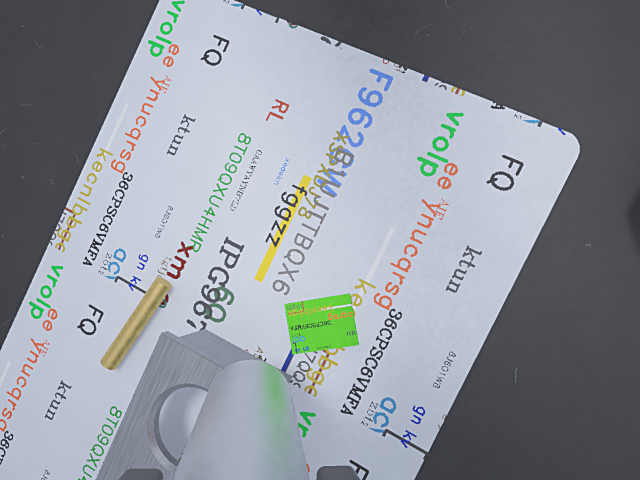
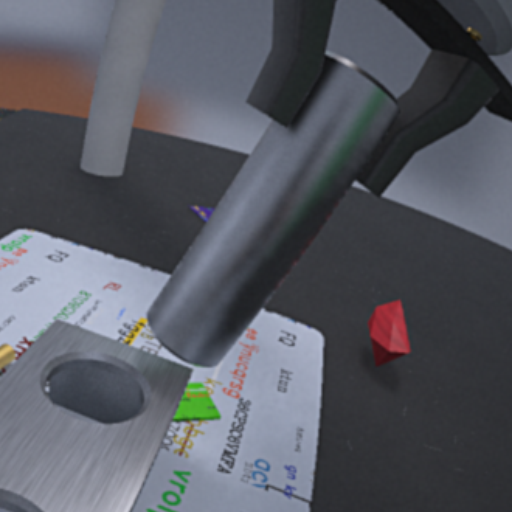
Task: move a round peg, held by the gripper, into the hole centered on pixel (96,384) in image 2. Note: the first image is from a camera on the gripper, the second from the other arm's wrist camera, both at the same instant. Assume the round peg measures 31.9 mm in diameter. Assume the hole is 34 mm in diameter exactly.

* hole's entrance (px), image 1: [188, 430]
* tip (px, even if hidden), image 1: [249, 401]
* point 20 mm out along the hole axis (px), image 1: [163, 448]
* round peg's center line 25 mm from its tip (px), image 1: [247, 424]
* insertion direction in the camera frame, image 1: [0.21, 0.05, 0.98]
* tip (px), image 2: [181, 339]
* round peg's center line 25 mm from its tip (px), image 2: [220, 285]
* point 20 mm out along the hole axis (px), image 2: [107, 335]
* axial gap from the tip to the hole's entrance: 11 mm
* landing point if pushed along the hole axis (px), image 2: [173, 363]
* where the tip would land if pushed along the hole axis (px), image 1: [259, 393]

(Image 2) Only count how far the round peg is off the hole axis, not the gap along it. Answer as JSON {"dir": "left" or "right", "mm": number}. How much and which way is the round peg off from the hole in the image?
{"dir": "right", "mm": 24}

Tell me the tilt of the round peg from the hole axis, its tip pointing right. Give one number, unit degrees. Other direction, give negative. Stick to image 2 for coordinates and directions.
-18

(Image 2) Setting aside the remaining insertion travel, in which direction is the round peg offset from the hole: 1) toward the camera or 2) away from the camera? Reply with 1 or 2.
2

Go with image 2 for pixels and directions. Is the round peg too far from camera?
Yes
